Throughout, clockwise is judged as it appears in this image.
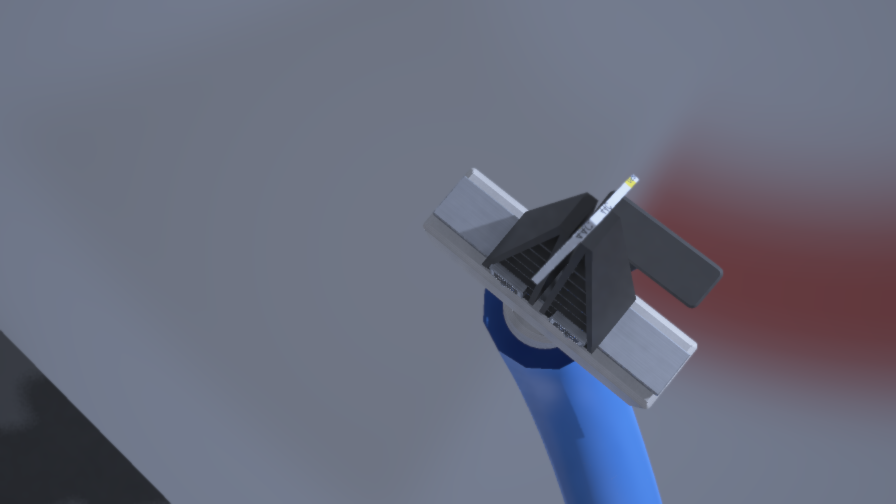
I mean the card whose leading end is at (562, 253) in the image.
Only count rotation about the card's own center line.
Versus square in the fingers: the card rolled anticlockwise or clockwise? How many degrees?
clockwise, 6.0°
